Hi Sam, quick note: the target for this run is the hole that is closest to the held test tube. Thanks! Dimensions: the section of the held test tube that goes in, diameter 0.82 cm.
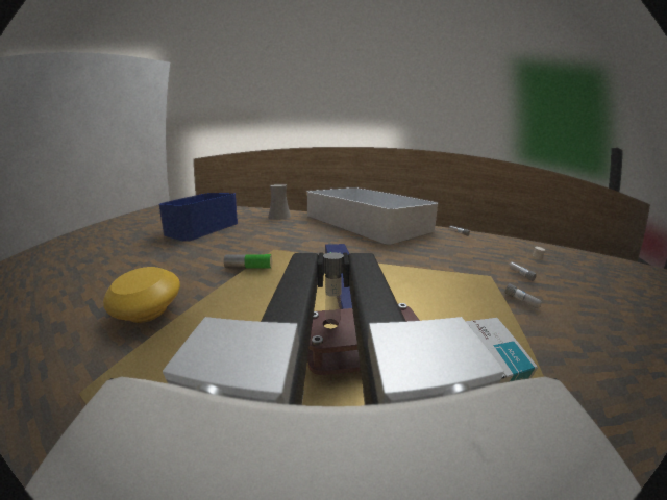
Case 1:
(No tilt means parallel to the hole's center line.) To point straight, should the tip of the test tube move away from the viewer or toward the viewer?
away

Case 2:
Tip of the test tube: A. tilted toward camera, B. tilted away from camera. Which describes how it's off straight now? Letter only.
A

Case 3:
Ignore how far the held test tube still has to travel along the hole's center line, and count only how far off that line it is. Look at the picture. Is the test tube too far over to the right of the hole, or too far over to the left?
right

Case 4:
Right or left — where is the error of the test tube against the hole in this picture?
Right
